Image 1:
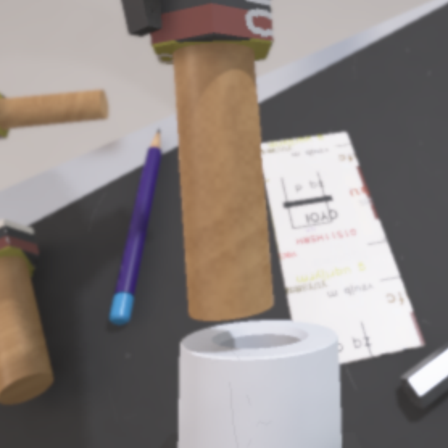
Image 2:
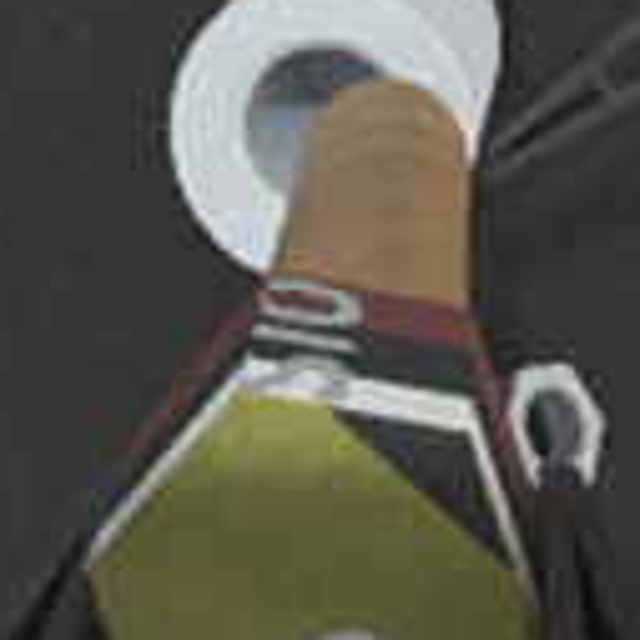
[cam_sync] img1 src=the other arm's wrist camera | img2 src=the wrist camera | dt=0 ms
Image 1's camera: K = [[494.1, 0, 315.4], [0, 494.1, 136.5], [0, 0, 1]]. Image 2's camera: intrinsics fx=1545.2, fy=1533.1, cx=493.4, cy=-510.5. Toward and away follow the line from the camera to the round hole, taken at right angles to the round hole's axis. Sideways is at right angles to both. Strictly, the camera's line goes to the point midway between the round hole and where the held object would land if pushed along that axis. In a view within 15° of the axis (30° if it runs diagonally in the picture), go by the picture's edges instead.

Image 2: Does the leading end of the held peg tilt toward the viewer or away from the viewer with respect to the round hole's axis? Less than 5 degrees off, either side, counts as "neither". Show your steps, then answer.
If it were straight, the held peg would be seen about 23° from end-on
It's seen about 21° from end-on
Its back end leans 23 - 21 = 2° toward the viewer, so its leading end points away from the viewer
Answer: neither
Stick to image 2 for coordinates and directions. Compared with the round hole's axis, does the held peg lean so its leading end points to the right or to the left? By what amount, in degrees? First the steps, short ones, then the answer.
Leading end at (385, 160)
50 mm back along its center line: (348, 403)
If it were straight, that would be at (283, 405)
The difference has a component of 57.5 px to the right
At about 12.59 px/mm, that's 57.5 / 12.59 = 4.6 mm
Its back end leans asin(4.6 / 50) = 5° that way, so its leading end points to the left
Answer: 5 degrees left
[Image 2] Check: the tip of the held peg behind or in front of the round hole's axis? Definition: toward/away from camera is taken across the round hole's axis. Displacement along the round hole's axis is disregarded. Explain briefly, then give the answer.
Image 2: leading end at (385, 160), round hole at (319, 133)
Image 1: leading end at (231, 307), round hole at (260, 336)
Let g be the gap along the axis, d the offset away from image 2's camera, and s the offset to the right in image 2
s ≈ 8.2 mm
In image 2 it looks -1.1 mm out along the axis: 0.4 g + 0.92 d - 0.05 s = -1.1
In image 1 it looks 6.2 mm out along the axis: 0.98 g + 0.2 d - 0.07 s = 6.2
Solving: g = 7.8 mm, d = -4.1 mm
Answer: in front
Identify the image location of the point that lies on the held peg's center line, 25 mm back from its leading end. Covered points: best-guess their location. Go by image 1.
(223, 195)
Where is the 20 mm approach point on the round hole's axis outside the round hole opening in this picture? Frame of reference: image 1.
(260, 249)
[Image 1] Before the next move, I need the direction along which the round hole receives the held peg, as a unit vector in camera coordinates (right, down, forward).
[0.02, 0.99, -0.16]
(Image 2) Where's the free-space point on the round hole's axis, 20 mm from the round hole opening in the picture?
(280, 204)
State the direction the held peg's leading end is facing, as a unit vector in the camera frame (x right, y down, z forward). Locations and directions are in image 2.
[-0.01, 0.04, 1.00]
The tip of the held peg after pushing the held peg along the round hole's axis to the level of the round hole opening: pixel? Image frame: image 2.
(396, 134)
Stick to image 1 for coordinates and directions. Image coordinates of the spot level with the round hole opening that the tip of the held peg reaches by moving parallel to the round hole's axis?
(231, 344)
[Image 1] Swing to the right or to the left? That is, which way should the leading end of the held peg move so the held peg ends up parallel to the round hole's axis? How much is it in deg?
4 degrees left
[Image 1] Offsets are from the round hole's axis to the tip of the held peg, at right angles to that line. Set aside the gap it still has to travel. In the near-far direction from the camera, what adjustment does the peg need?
Move it farther from the camera.
